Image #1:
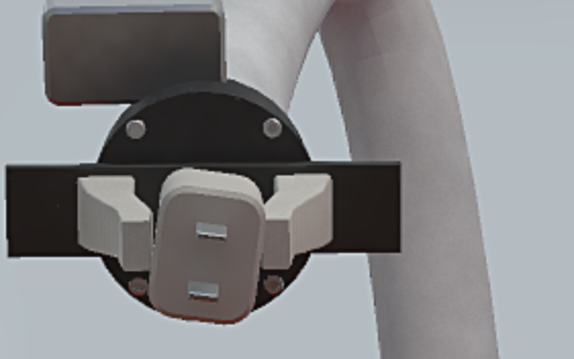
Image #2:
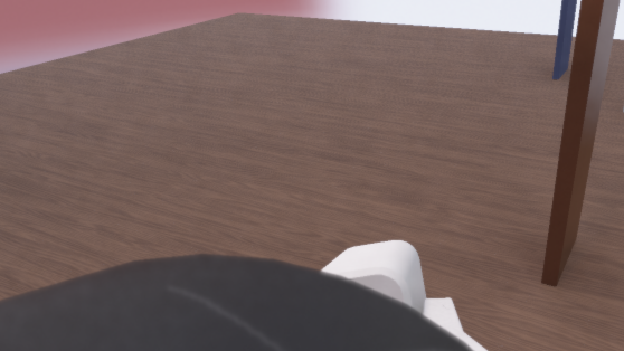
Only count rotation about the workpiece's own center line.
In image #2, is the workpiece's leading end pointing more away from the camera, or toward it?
Away
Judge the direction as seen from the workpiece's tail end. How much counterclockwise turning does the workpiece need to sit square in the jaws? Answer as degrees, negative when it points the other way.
-9
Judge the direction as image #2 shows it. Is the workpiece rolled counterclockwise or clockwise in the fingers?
Counterclockwise
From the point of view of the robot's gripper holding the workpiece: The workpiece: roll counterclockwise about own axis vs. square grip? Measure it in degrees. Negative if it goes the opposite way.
9
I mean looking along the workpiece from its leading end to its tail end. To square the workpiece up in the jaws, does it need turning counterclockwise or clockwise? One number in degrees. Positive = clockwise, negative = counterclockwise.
-9
